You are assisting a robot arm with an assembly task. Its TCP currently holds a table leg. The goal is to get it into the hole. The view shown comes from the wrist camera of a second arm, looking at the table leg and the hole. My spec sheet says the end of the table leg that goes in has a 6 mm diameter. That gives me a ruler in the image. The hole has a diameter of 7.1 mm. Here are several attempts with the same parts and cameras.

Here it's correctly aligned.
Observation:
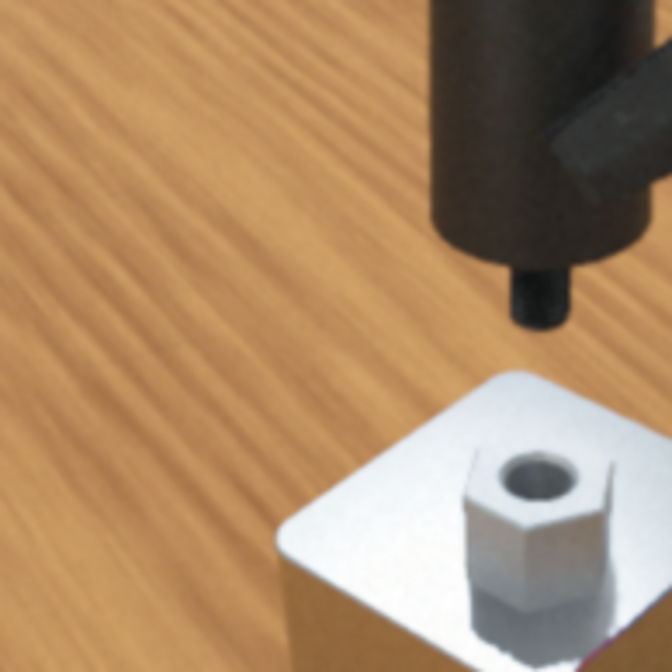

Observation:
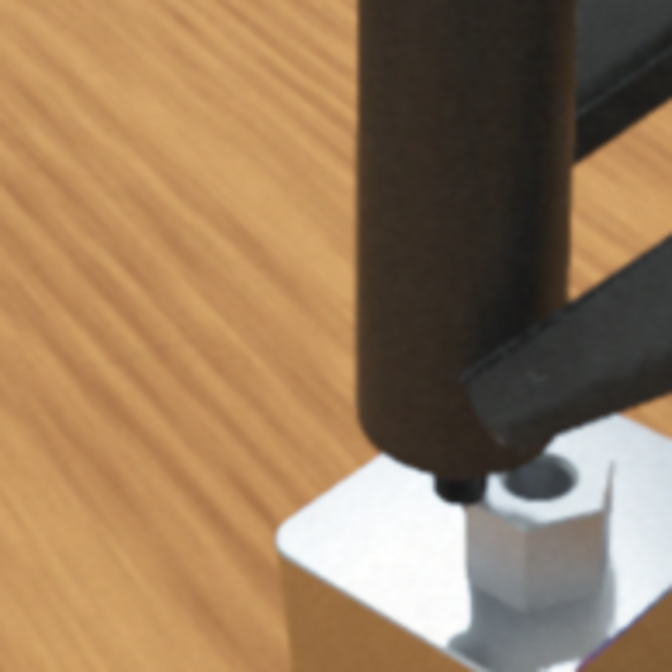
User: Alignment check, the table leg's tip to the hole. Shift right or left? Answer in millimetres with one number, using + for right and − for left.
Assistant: +8.0
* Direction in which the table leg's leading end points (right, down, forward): [-0.02, 0.66, 0.75]

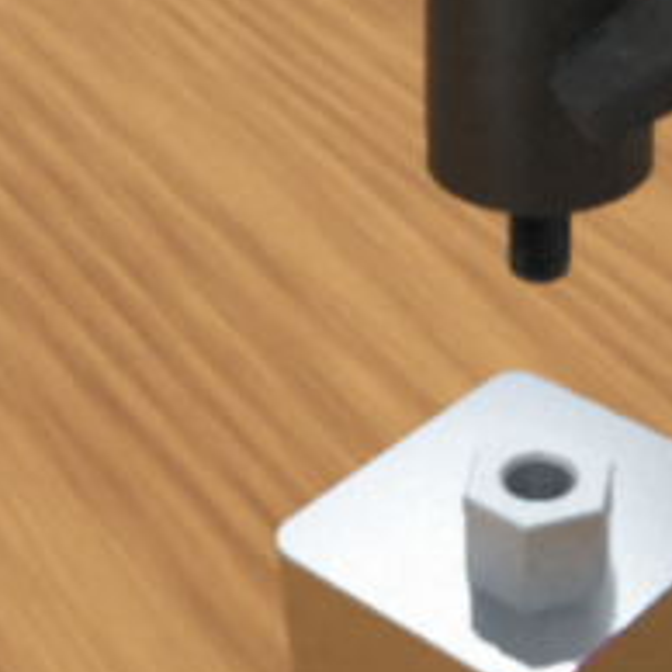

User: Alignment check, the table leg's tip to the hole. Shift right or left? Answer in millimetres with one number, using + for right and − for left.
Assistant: +0.1
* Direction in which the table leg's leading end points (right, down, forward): [0.01, 0.74, 0.67]

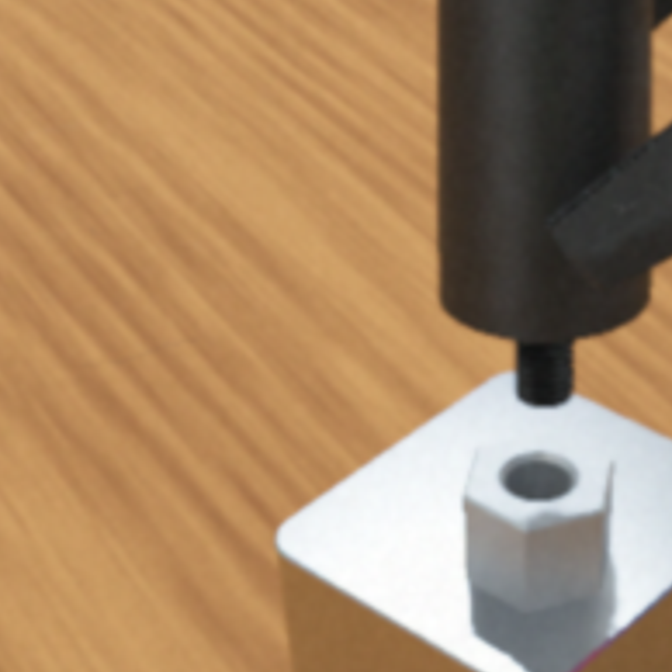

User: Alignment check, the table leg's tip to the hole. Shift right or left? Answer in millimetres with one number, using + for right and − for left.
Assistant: -0.5
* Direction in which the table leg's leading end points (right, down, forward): [0.02, 0.80, 0.59]

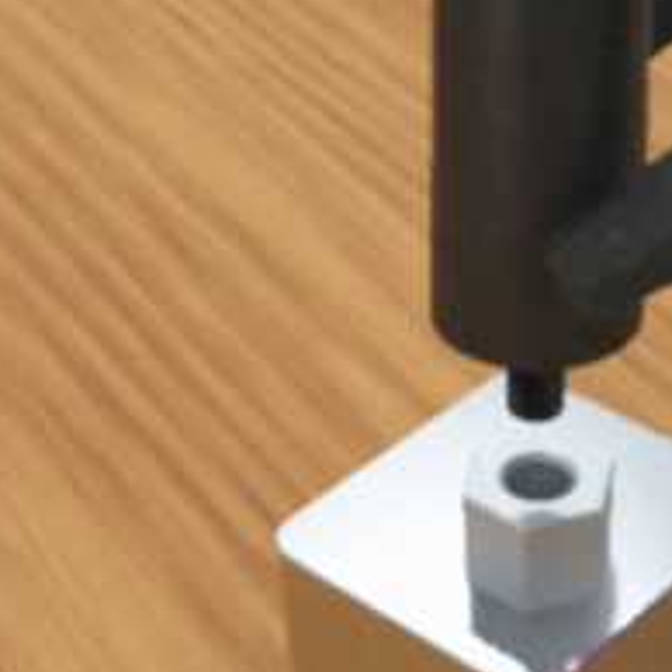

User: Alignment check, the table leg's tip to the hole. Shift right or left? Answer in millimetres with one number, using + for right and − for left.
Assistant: +0.4
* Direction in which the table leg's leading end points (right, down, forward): [0.01, 0.74, 0.67]
